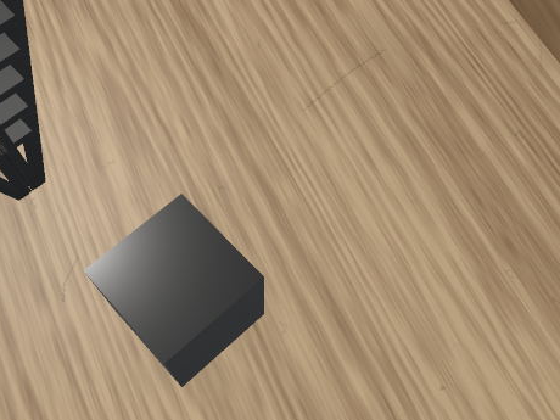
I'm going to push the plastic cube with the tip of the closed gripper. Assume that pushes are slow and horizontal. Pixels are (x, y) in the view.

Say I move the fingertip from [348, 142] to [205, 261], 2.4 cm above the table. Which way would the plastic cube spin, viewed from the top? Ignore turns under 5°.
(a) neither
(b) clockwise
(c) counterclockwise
a
